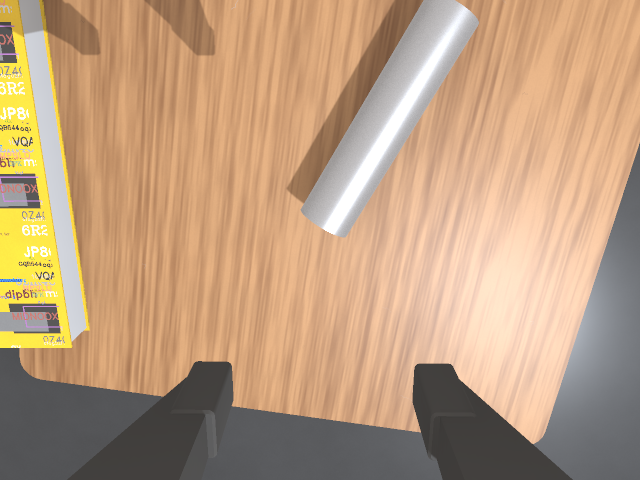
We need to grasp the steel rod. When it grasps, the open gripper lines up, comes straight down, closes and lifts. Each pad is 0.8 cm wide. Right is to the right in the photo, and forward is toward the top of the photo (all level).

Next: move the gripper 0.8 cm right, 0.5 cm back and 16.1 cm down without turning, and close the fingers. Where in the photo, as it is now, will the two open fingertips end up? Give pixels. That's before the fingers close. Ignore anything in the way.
[301, 226] and [377, 226]

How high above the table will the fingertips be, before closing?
0.9 cm

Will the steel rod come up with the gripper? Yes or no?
No

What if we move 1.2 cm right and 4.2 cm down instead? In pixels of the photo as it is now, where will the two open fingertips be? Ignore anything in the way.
[297, 307] and [430, 309]

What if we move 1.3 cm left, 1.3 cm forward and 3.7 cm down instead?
[210, 274] and [350, 275]

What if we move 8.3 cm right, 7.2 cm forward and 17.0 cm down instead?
[446, 77] and [526, 78]

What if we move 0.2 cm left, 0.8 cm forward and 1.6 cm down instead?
[236, 320] and [397, 321]

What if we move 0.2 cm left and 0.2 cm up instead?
[224, 387] and [407, 389]

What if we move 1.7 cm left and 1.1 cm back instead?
[163, 422] and [338, 424]

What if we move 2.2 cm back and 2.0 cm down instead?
[249, 411] and [396, 413]
